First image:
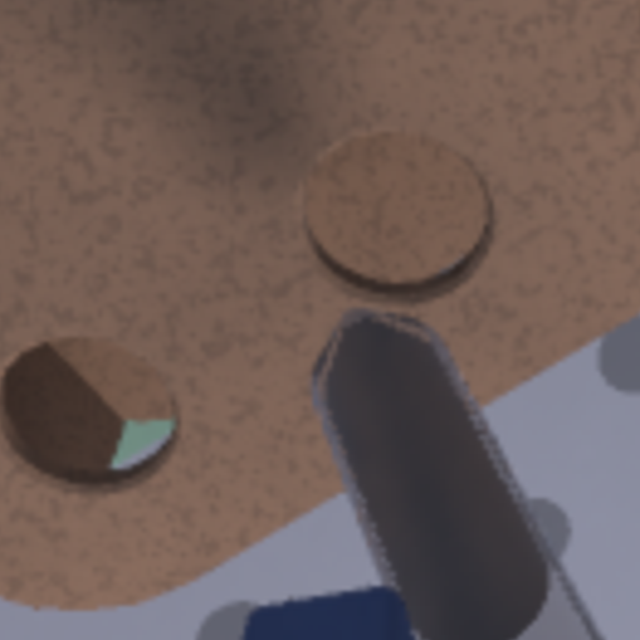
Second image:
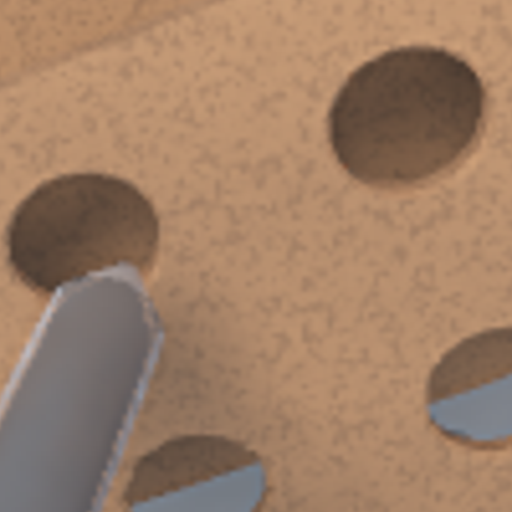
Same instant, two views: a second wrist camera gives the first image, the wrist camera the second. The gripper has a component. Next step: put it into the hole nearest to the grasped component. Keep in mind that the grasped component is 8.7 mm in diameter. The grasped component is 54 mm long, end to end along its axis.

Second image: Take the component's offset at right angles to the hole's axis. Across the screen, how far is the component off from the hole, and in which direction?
2.7 mm to the right
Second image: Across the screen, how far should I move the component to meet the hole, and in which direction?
2.7 mm to the left
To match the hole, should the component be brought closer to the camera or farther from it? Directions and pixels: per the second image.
Farther
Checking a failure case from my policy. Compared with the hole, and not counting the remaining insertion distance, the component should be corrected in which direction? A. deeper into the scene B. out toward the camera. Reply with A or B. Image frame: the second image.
A
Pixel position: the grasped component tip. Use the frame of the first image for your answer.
[355, 322]
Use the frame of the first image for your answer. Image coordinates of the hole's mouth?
[393, 219]
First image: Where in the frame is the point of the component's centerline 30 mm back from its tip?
[476, 585]
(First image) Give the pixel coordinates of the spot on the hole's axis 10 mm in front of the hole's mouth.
[380, 296]
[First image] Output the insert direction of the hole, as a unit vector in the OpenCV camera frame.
[0.00, -0.41, 0.91]
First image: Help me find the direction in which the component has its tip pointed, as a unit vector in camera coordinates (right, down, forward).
[-0.30, -0.33, 0.90]
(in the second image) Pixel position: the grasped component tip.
[126, 276]
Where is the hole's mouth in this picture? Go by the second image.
[85, 245]
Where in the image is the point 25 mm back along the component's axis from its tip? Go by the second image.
[43, 465]
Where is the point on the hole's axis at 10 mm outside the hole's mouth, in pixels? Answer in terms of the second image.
[96, 307]
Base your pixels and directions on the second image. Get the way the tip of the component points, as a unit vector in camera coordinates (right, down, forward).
[0.31, -0.40, 0.86]
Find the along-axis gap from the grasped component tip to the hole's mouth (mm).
9.0 mm
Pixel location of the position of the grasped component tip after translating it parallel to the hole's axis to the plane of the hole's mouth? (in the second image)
[114, 222]
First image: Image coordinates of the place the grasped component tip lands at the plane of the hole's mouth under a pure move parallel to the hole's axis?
[369, 252]
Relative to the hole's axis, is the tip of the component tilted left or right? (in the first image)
Left
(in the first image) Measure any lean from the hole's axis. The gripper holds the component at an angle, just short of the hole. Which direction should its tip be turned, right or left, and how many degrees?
Right, 16.3 degrees
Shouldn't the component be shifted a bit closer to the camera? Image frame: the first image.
Yes
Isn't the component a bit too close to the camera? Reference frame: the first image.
No
